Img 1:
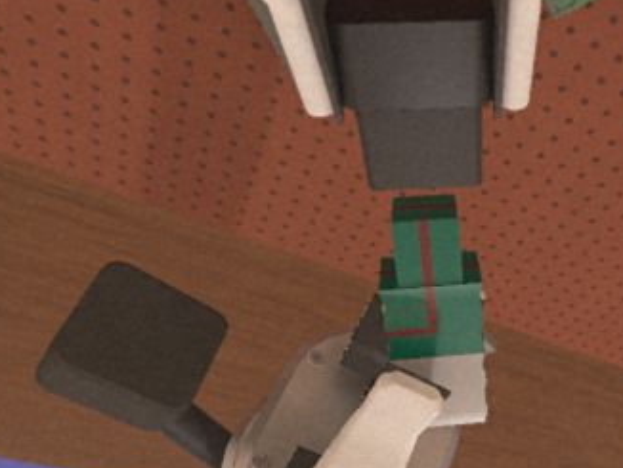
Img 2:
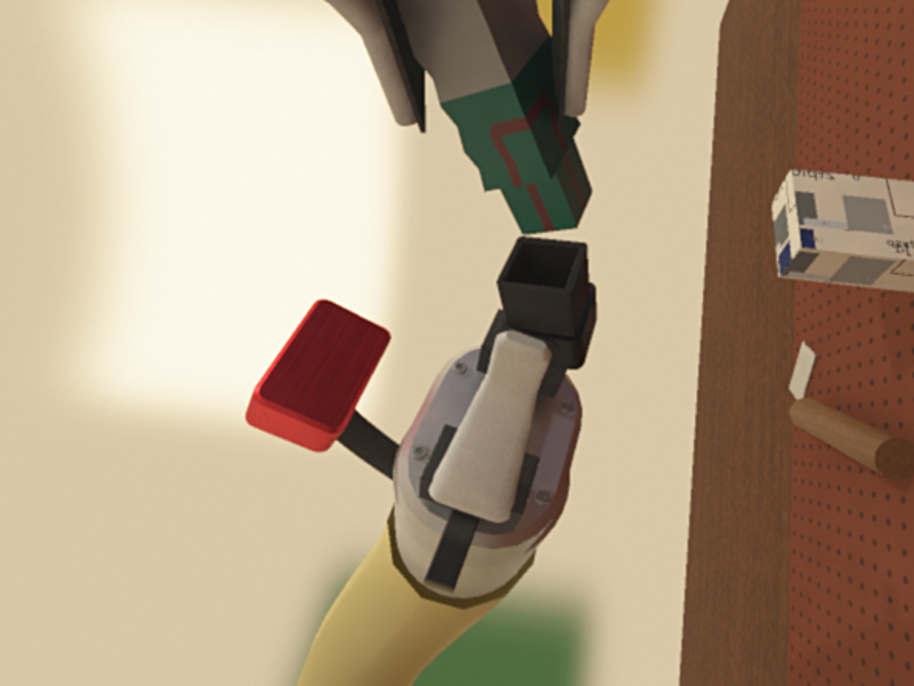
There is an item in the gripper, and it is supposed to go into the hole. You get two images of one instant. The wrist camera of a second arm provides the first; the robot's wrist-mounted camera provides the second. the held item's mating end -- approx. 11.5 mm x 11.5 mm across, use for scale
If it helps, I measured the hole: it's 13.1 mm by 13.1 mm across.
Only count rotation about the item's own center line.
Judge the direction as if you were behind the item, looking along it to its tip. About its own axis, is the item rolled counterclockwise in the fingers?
no

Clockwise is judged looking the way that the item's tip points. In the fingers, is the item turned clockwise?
yes

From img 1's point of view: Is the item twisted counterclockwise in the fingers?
yes
